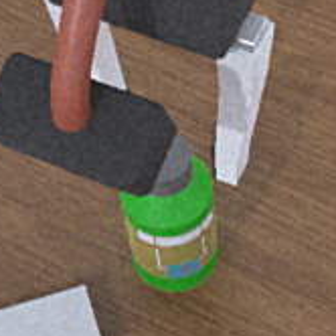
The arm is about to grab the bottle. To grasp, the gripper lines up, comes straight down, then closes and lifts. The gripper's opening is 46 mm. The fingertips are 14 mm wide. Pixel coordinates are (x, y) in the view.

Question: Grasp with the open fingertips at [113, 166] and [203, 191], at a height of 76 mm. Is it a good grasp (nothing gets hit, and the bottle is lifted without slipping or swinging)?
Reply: Yes
